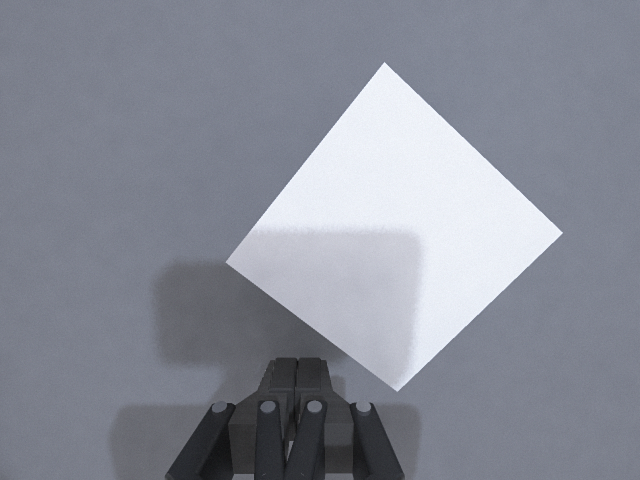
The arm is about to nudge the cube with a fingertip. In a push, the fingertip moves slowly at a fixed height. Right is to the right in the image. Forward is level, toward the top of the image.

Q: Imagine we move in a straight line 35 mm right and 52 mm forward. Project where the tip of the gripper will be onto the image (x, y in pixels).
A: (391, 257)

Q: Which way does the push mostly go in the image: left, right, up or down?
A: up

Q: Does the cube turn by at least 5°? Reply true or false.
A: true

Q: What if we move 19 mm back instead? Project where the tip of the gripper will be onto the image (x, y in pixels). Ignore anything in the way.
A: (299, 419)

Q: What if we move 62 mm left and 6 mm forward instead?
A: (143, 368)

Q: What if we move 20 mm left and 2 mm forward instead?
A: (248, 376)
